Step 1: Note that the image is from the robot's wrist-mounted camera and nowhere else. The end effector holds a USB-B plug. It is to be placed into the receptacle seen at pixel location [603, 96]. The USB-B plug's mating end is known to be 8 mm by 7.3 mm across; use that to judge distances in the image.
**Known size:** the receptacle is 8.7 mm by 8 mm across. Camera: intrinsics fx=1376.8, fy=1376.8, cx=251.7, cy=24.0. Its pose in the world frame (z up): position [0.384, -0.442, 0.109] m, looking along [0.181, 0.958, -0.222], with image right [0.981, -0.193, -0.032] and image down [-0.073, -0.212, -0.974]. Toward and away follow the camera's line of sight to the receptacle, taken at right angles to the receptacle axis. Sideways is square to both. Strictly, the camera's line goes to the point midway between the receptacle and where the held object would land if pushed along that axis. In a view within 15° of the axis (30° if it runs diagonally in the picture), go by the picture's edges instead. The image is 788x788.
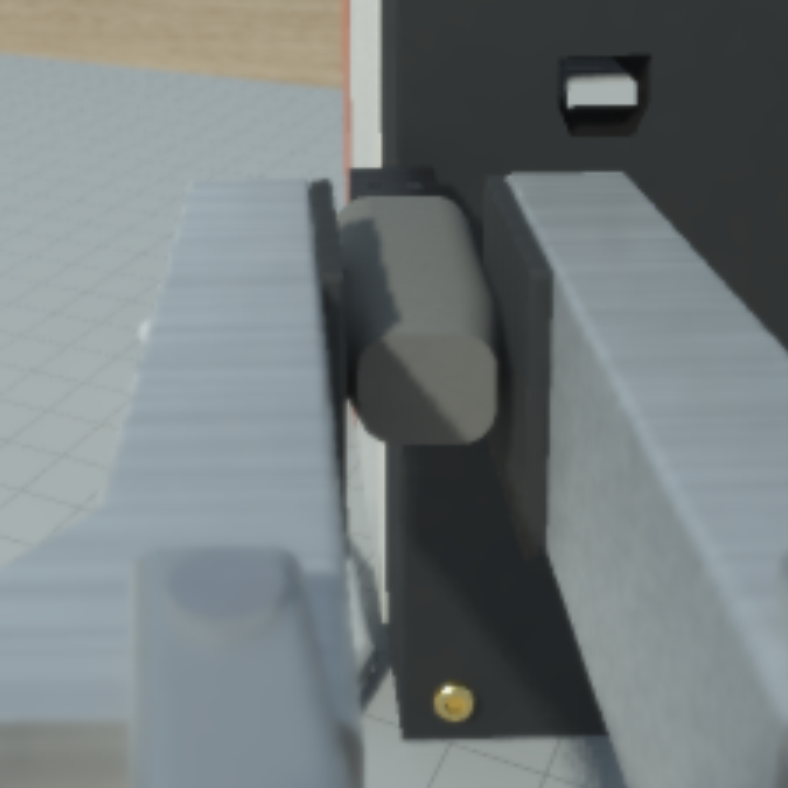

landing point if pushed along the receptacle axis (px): (388, 194)
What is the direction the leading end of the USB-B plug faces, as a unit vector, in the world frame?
[0.22, 0.97, -0.01]
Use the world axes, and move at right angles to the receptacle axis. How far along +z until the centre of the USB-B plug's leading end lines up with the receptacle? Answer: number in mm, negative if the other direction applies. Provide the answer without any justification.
9.3
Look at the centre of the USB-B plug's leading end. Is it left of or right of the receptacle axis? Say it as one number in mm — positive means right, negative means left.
-22.6
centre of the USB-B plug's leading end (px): (390, 202)
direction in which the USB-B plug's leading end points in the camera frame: [0.03, -0.21, 0.98]
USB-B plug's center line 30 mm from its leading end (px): (417, 340)
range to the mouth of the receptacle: 13.6 cm
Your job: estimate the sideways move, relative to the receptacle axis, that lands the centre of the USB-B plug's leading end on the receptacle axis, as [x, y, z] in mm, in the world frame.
[20.2, -4.1, 9.3]
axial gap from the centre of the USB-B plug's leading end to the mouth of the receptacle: 2.3 mm
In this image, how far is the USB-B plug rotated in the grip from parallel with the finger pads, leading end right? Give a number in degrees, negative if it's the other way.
1
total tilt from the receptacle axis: 1°
